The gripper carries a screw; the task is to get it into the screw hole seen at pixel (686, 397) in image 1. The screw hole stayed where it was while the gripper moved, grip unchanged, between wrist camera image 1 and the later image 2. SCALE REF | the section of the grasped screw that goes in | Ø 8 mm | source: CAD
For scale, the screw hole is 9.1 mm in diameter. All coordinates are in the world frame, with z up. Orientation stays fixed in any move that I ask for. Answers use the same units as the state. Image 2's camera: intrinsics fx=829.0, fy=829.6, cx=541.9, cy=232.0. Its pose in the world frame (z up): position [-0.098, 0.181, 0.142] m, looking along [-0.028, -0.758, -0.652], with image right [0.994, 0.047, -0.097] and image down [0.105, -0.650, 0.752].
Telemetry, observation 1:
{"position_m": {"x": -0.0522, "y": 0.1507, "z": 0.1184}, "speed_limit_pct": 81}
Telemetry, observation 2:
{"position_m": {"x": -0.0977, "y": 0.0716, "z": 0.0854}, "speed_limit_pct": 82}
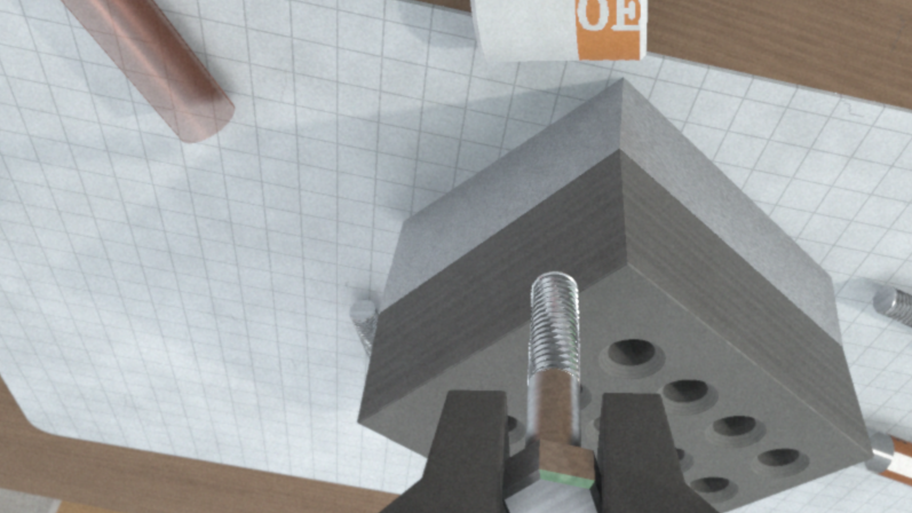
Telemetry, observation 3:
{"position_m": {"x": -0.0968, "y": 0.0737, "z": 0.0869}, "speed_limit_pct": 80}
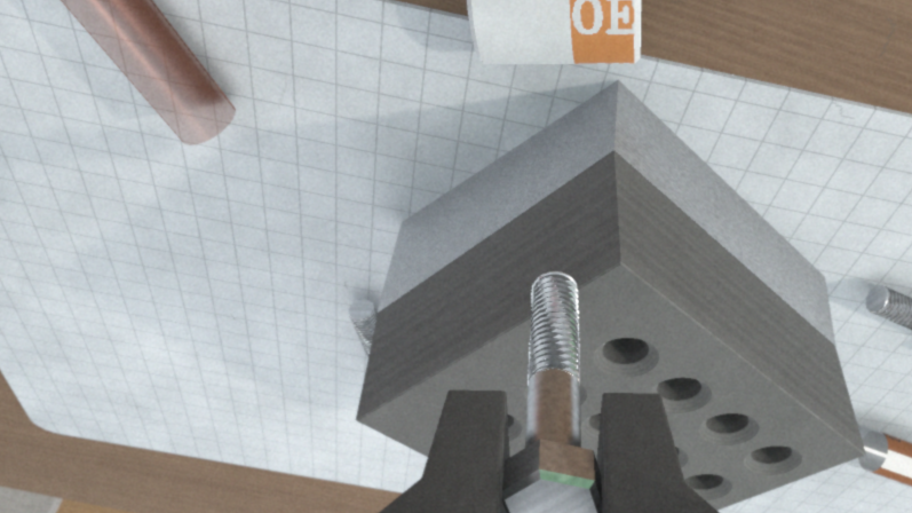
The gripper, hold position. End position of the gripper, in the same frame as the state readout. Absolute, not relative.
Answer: {"x": -0.0968, "y": 0.0737, "z": 0.0869}
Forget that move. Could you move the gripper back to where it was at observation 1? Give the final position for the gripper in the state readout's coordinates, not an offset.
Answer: {"x": -0.0522, "y": 0.1507, "z": 0.1184}
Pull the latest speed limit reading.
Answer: 80%
